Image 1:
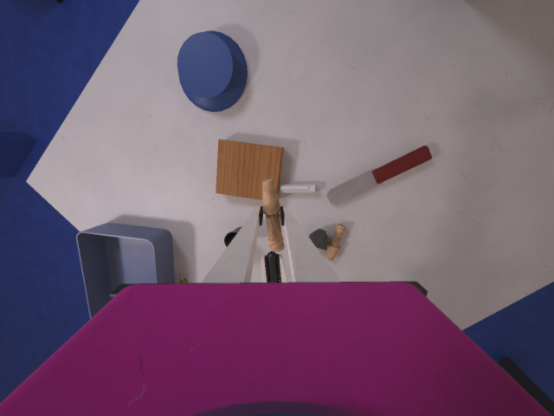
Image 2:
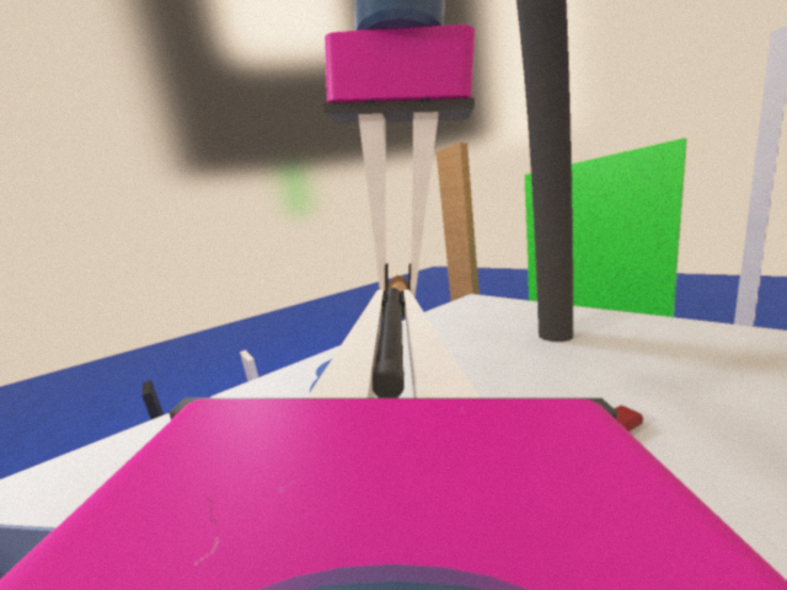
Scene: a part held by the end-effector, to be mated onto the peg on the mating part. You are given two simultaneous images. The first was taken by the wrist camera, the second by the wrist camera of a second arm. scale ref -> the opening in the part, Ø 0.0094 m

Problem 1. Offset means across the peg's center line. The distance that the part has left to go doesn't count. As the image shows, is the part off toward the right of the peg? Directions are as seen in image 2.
Yes
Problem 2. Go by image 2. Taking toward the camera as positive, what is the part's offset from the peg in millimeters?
-6 mm
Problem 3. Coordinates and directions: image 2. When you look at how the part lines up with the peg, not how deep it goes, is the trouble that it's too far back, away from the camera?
Yes
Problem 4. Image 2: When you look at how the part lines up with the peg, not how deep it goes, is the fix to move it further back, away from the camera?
No
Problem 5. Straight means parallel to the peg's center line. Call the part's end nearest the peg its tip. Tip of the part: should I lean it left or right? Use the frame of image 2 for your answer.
Left.
